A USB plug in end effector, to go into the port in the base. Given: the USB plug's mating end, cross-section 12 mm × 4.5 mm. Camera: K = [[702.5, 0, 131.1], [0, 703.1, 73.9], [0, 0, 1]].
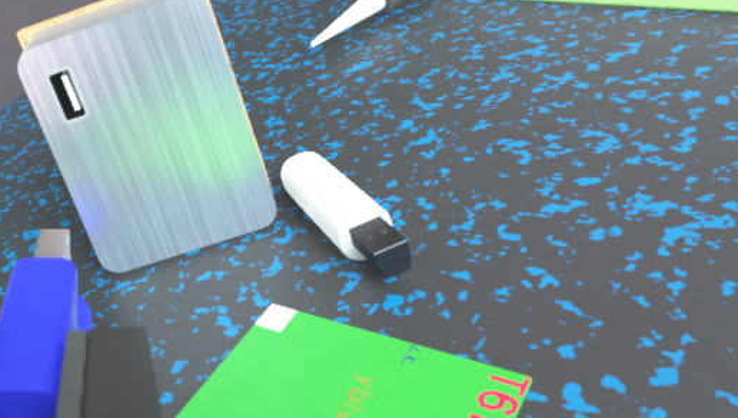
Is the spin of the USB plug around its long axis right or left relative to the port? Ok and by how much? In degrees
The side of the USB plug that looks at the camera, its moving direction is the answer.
Right, 20 degrees
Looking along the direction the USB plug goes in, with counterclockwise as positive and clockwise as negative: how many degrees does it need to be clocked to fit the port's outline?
20°
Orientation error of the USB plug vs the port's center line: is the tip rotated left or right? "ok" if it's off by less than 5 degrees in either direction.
ok
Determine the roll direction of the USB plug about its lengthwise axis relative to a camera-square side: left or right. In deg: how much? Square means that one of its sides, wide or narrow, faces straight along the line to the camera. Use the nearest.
Left, 11 degrees
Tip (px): (56, 263)
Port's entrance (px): (67, 95)
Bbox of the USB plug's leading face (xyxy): [39, 228, 71, 296]
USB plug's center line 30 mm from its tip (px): (29, 412)
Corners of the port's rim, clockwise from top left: (48, 76), (67, 69), (86, 114), (67, 120)
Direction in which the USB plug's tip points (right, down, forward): [0.00, -0.31, 0.95]
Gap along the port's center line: 0.0729 m
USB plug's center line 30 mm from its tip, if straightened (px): (29, 412)
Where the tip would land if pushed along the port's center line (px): (85, 100)
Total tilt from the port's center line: 0 degrees
